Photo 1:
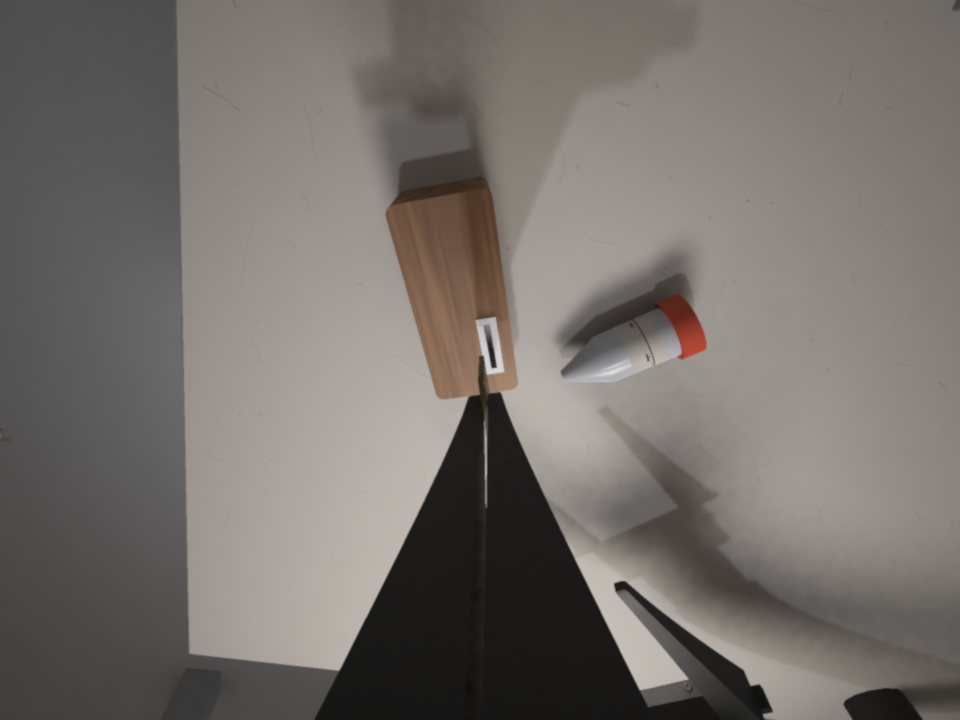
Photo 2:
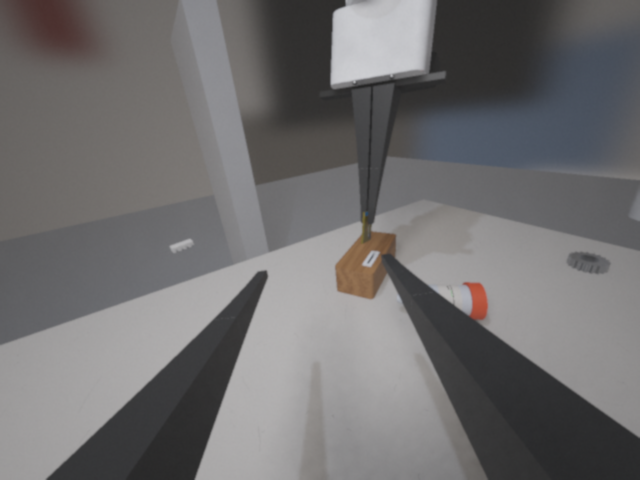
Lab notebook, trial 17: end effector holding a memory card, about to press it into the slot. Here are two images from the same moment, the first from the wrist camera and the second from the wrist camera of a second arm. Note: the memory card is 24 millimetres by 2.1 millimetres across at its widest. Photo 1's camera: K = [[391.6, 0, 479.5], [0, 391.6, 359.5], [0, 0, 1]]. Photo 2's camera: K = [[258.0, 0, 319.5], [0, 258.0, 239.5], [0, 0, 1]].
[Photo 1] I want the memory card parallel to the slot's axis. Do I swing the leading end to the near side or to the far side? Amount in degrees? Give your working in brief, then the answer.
If it were straight, the memory card would be seen about 36° from end-on
It's seen about 21° from end-on
Its rear end leans 36 - 21 = 15° to the near side, so its leading end points to the far side
=> Near side, 15°
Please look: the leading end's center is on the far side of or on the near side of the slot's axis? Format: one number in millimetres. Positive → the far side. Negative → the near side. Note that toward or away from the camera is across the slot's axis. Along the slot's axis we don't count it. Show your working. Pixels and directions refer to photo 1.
Photo 1: leading end at (485, 381), slot at (490, 347)
Photo 2: leading end at (366, 241), slot at (371, 257)
Let g be the gap along the axis, d the offset away from photo 1's camera, and s the offset to the right in photo 1
s ≈ -3.8 mm
In photo 1 it looks 14.8 mm out along the axis: 0.51 g + 0.86 d + 0.02 s = 14.8
In photo 2 it looks 16.9 mm out along the axis: 0.86 g - 0.46 d - 0.2 s = 16.9
Solving: g = 21.3 mm, d = 4.7 mm
=> 4.7
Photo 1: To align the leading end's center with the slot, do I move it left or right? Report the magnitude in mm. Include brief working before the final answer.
Leading end at (485, 381), slot at (490, 347)
Gap along the axis ≈ 21.2 mm
Pushed straight in, it lands at (483, 356)
Its miss has a component of 7.8 px left
Scale that way ≈ 2.06 px/mm
Offset = 7.8 / 2.06 = 3.8 mm
=> Right, 3.8 mm
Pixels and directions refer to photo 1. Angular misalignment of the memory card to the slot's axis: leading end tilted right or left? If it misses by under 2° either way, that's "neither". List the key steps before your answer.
Leading end at (485, 381)
30 mm back along its center line: (485, 409)
If it were straight, that would be at (488, 427)
The difference has a component of 1.5 px left
At about 2.67 px/mm, that's 1.5 / 2.67 = 0.6 mm
Its rear end leans asin(0.6 / 30) = 1° that way, so its leading end points right
=> neither
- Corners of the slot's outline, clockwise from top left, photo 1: (483, 325), (489, 324), (497, 367), (491, 368)
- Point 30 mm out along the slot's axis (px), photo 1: (494, 383)
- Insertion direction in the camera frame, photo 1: [-0.03, -0.54, 0.84]
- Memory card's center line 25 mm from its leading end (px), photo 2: (367, 218)
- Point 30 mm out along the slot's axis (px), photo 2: (371, 232)
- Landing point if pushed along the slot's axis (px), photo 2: (366, 259)
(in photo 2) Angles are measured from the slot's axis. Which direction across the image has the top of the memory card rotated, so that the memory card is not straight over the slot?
Right
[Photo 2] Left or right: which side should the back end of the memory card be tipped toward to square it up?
Left
